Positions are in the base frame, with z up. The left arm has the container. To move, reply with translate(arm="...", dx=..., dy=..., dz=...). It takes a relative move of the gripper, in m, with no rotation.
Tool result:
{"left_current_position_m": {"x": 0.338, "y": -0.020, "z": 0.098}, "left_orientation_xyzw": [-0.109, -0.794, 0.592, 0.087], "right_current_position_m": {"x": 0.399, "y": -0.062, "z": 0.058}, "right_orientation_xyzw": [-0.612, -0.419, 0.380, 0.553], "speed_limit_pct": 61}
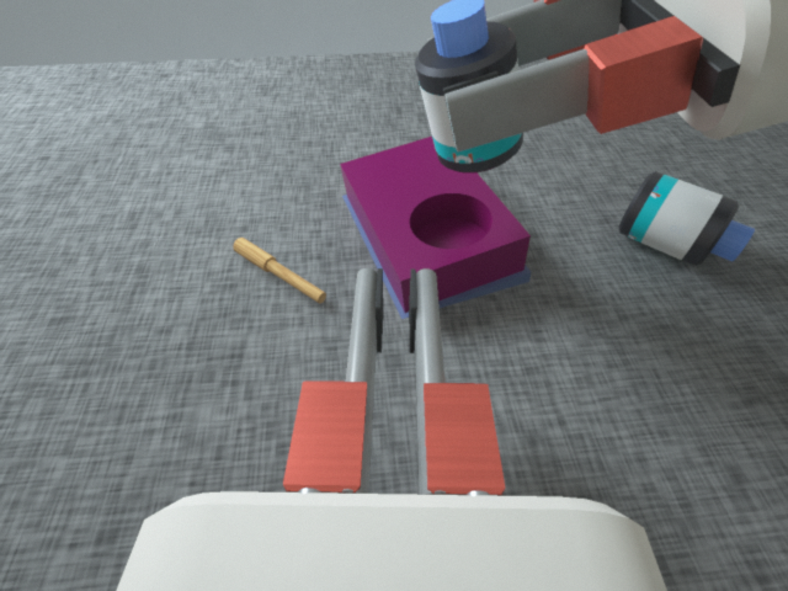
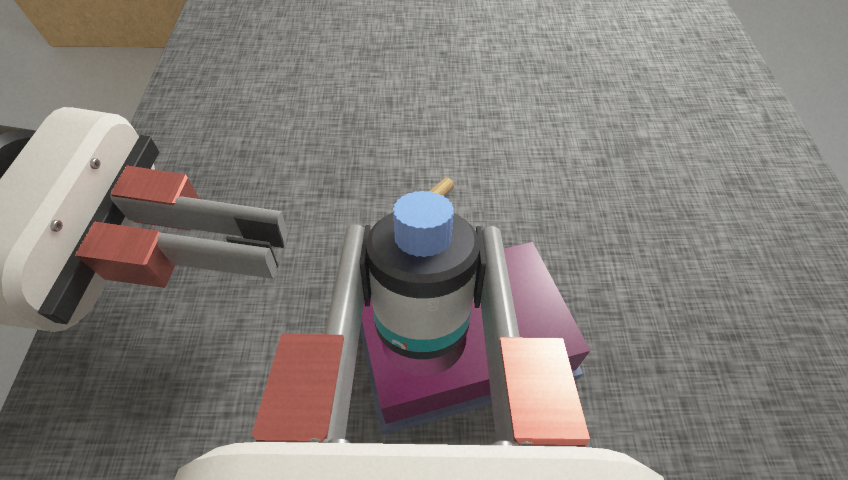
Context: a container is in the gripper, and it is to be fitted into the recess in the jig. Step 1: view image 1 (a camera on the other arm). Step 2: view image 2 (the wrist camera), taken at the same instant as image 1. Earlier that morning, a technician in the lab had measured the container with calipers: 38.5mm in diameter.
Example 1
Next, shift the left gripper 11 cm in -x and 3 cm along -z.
translate(arm="left", dx=-0.110, dy=0.000, dz=-0.030)
